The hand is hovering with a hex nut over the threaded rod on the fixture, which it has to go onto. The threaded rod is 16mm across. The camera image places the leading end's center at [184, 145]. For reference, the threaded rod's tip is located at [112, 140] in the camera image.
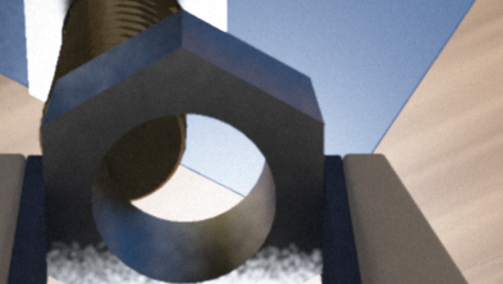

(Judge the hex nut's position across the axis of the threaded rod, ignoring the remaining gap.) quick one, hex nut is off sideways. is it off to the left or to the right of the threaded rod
to the right
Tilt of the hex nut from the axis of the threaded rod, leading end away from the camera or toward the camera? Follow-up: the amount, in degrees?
Away, 4°
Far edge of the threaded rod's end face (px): [108, 202]
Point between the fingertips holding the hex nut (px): [184, 189]
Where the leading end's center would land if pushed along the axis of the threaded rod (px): [184, 140]
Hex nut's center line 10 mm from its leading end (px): [184, 185]
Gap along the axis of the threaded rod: 1.2 mm
